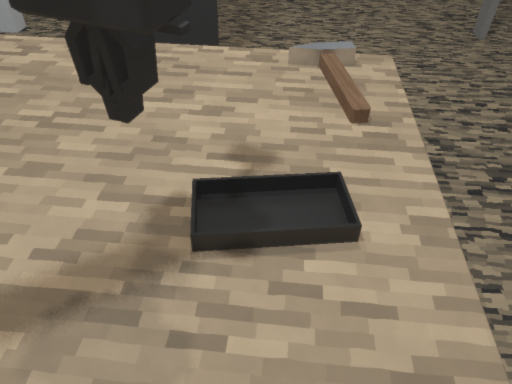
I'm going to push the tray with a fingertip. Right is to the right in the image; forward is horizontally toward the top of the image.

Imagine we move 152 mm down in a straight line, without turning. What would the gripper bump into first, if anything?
The table
